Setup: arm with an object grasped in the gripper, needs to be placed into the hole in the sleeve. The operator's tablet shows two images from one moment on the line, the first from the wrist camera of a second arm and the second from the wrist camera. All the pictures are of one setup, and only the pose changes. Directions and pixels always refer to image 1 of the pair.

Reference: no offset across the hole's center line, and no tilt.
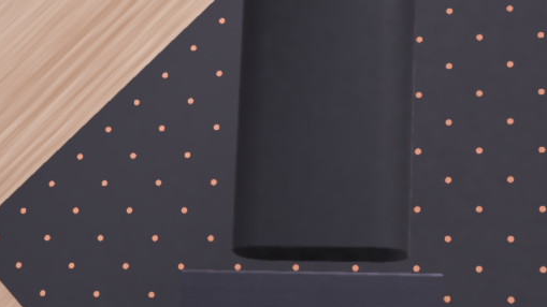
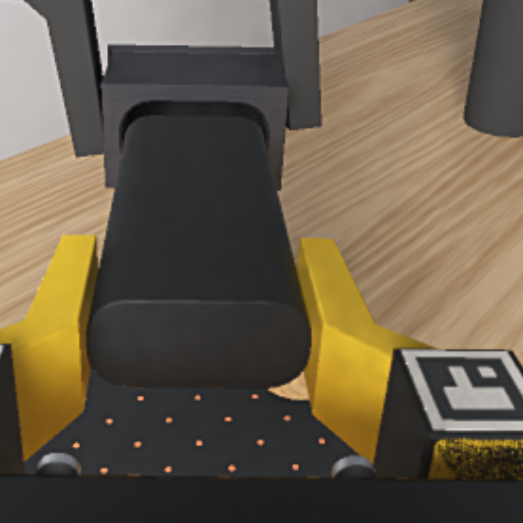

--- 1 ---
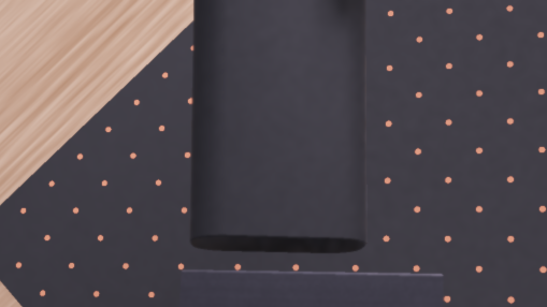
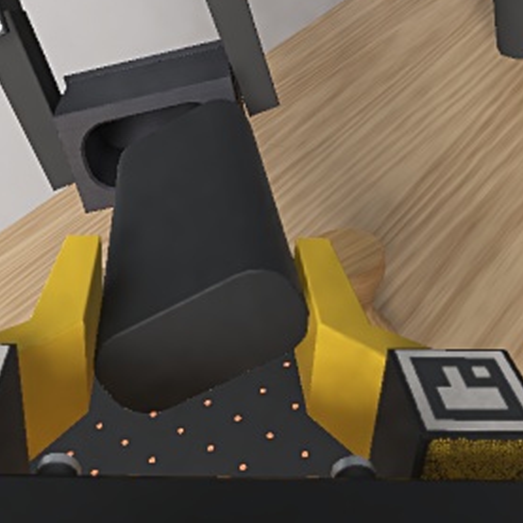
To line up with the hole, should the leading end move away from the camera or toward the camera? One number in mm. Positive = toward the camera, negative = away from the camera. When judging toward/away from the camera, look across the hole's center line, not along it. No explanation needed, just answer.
+1
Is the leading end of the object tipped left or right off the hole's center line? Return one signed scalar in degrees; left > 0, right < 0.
-2
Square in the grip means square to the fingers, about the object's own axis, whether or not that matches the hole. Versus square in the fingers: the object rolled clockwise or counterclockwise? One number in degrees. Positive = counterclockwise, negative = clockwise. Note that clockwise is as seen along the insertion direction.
+31
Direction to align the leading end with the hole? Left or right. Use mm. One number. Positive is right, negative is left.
+9
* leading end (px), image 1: (278, 245)
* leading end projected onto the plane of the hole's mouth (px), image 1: (276, 280)
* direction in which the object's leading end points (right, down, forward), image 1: [0.00, 1.00, -0.08]

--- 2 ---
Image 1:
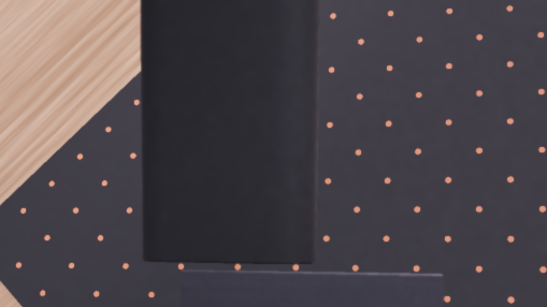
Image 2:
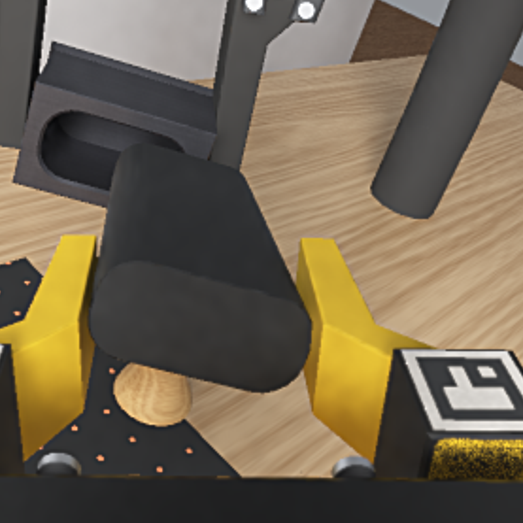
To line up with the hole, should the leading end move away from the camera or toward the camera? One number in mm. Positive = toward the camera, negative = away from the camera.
+4
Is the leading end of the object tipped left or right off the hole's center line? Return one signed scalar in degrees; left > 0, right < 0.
-2
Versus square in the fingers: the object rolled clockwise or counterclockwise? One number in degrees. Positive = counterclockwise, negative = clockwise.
-16
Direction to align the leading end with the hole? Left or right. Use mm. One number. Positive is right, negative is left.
+20
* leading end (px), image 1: (229, 261)
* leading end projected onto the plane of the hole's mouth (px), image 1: (228, 280)
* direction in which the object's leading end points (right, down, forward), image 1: [-0.01, 1.00, 0.10]
